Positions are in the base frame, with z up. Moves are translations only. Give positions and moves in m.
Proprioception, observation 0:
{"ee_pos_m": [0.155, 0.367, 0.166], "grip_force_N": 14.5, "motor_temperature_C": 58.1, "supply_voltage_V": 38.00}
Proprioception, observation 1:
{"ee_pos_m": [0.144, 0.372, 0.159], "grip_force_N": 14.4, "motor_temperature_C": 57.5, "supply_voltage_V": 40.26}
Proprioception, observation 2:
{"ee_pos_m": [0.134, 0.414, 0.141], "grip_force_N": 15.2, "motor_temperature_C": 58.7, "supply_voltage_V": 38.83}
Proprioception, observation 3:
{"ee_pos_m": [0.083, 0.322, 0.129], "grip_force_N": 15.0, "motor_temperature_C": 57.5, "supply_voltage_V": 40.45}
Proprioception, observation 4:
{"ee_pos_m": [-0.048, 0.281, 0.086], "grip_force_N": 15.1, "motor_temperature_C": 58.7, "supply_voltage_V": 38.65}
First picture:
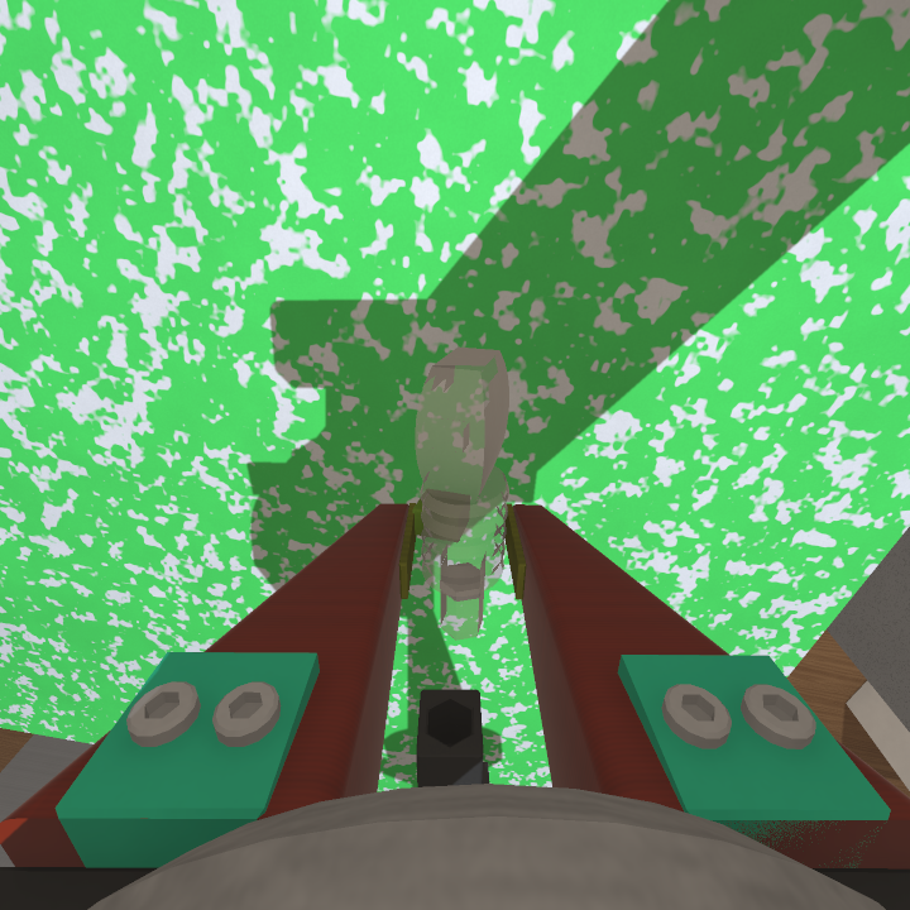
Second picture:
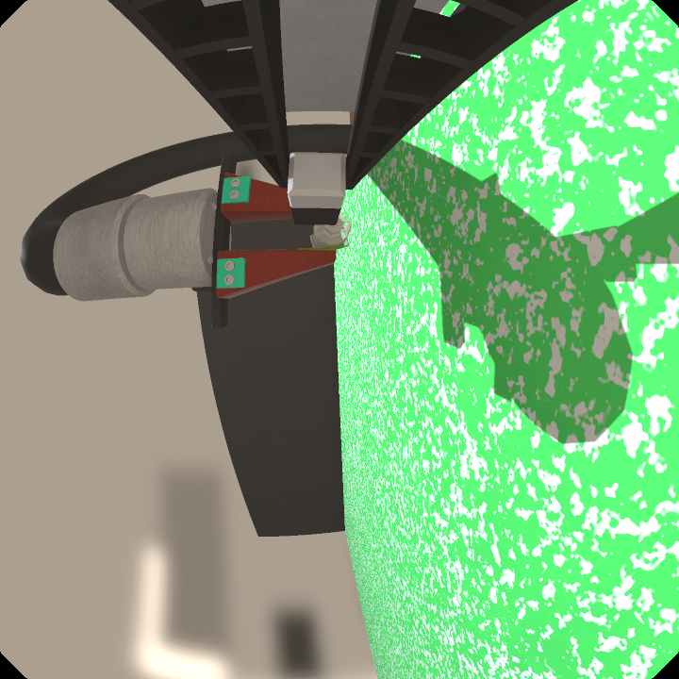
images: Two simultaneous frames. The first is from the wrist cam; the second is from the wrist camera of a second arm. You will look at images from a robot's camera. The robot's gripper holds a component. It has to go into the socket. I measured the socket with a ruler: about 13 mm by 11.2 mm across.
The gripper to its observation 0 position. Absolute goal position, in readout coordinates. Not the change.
[0.155, 0.367, 0.166]
